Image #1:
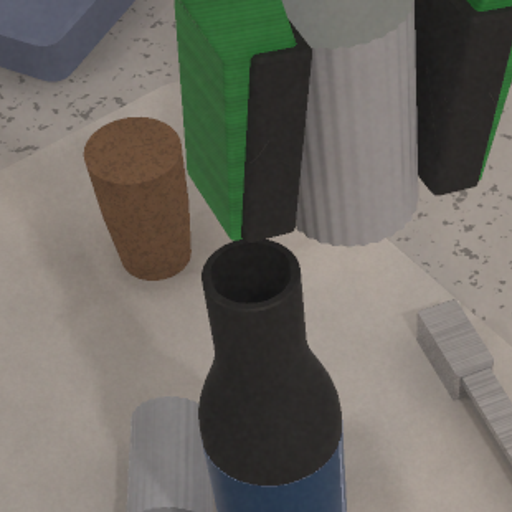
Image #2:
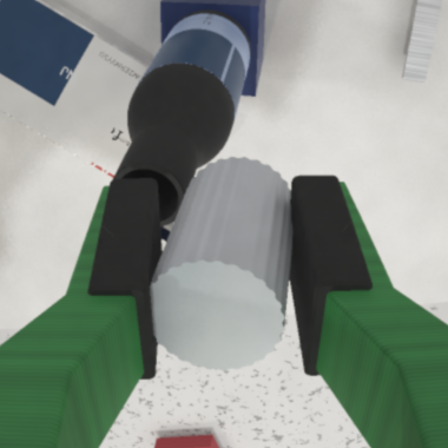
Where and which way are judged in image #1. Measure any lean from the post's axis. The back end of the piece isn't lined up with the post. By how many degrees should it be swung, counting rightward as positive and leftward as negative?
+2°

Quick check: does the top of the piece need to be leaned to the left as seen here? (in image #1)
No.

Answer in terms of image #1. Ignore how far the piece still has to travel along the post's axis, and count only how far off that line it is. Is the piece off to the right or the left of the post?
It's off to the right.

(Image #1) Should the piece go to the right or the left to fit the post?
It should go to the left.

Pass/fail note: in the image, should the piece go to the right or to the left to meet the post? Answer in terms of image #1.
To the left

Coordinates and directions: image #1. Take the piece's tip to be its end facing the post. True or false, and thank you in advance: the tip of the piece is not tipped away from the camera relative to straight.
True

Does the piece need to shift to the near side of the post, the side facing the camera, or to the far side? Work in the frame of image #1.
near
